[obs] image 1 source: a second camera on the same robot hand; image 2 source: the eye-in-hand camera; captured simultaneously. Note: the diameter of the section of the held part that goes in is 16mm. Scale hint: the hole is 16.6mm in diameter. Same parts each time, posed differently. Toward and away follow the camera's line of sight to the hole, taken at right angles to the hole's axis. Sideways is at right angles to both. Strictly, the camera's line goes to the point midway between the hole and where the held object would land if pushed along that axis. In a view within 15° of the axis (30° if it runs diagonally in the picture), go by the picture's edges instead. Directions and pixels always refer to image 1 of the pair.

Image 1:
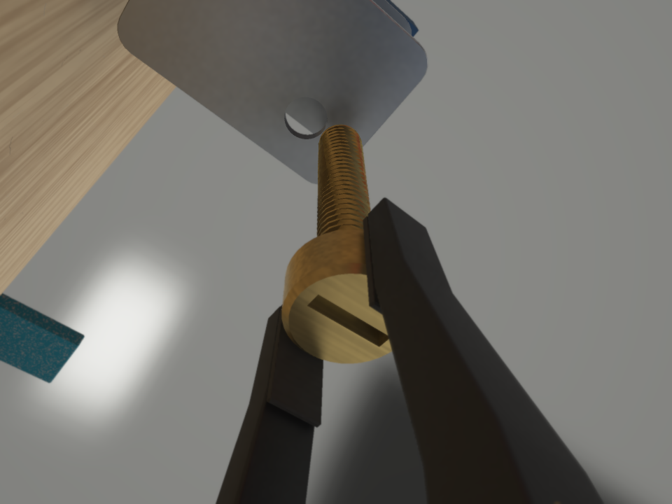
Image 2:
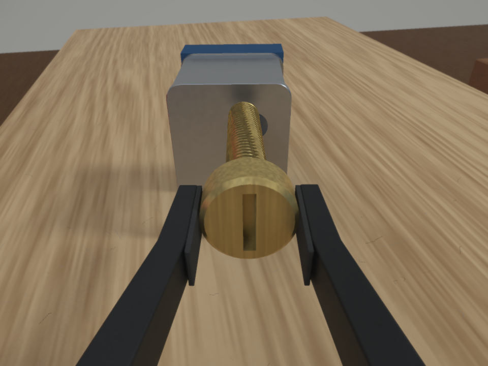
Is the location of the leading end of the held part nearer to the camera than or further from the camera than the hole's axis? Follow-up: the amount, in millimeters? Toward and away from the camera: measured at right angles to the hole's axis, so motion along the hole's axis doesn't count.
3 mm further
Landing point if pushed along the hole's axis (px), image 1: [340, 129]
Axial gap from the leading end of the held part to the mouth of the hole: 15 mm

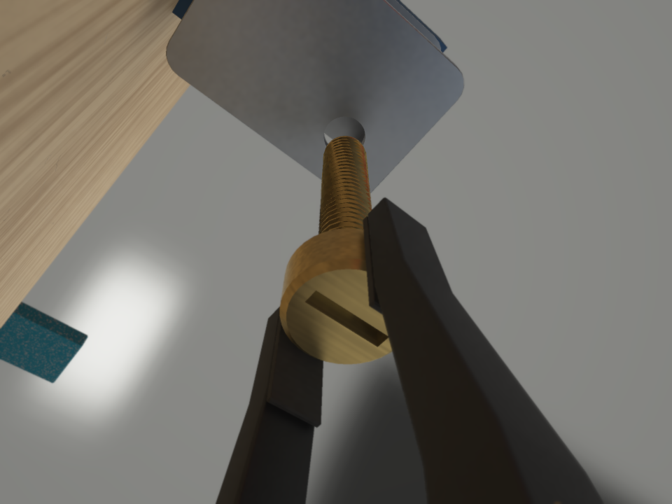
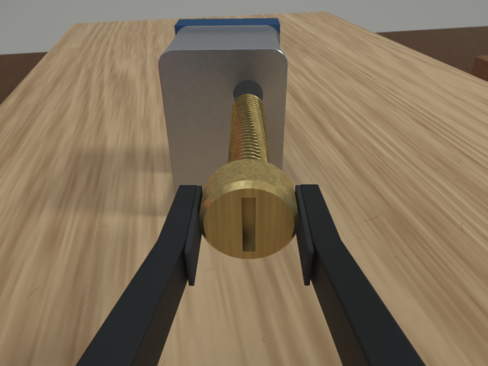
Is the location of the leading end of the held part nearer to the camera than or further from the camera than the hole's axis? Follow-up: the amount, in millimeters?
0 mm
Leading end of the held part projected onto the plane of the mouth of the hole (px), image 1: [344, 136]
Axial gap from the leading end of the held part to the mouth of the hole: 19 mm

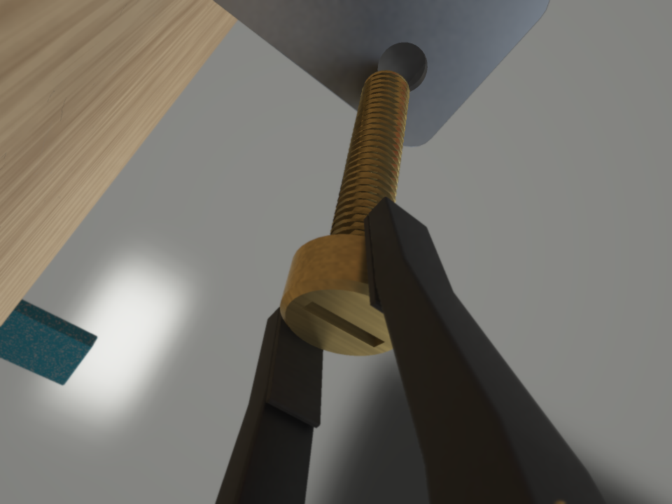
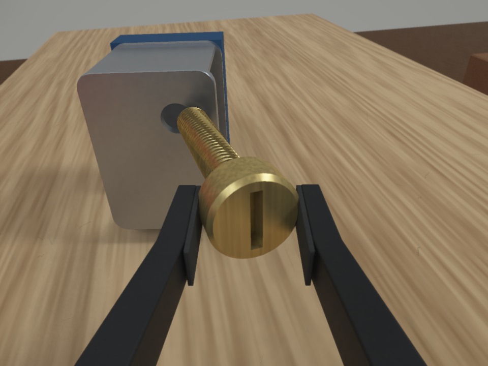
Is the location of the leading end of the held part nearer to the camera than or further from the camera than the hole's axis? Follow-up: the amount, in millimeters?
4 mm further
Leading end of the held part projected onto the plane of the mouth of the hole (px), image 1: [385, 87]
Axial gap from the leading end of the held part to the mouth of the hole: 3 mm

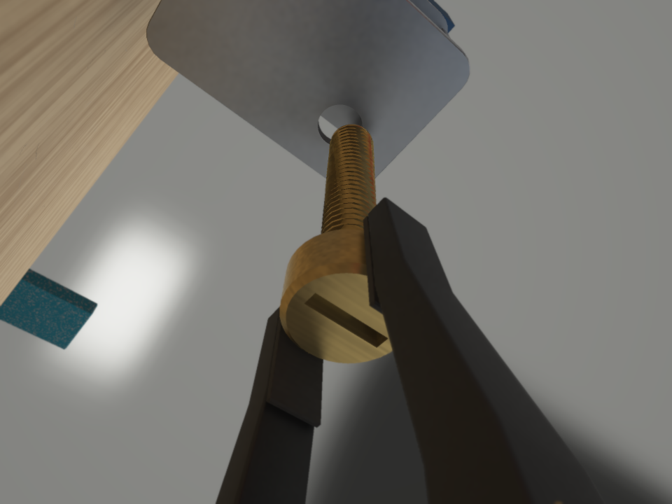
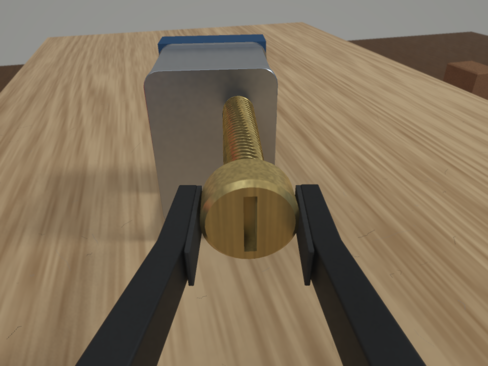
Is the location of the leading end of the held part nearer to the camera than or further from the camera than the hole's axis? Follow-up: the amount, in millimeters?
3 mm further
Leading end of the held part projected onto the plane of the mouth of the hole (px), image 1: [351, 135]
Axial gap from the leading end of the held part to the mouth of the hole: 7 mm

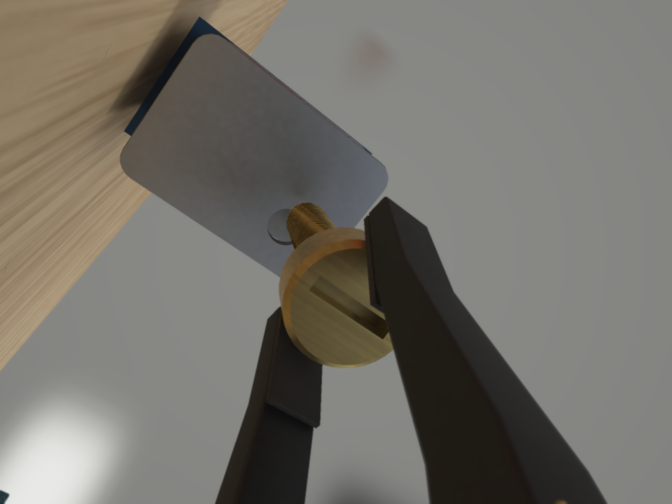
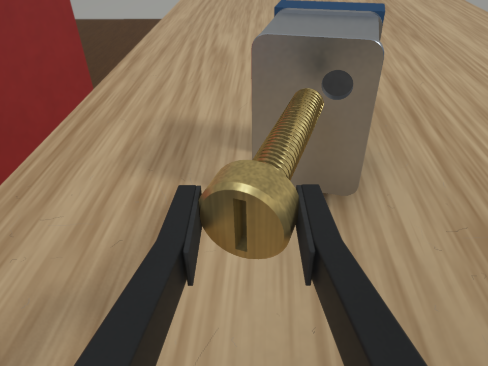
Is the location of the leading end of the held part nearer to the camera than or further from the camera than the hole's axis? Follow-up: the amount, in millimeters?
9 mm nearer
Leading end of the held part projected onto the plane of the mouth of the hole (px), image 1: [302, 205]
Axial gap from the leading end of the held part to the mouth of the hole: 25 mm

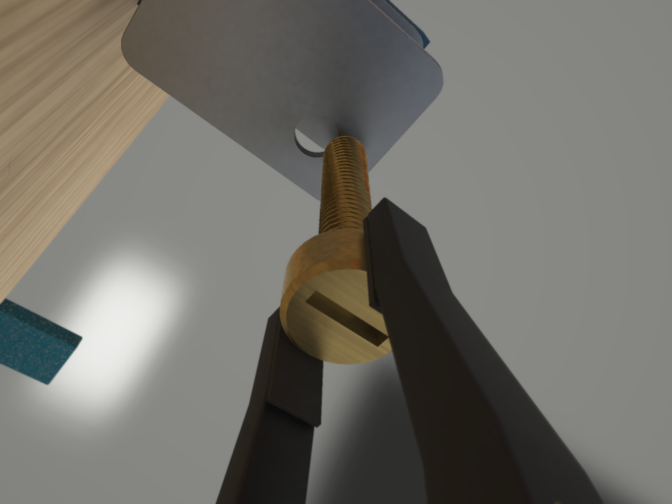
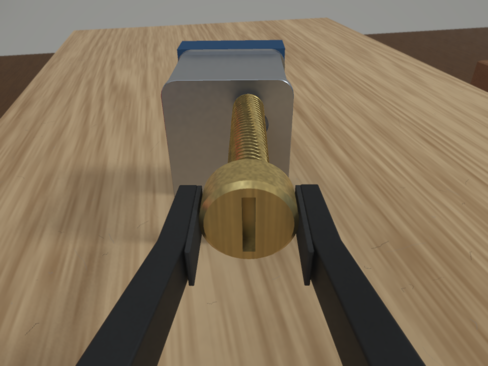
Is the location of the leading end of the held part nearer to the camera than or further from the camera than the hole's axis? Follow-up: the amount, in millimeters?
5 mm further
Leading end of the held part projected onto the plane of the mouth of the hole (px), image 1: [344, 150]
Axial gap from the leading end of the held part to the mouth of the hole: 5 mm
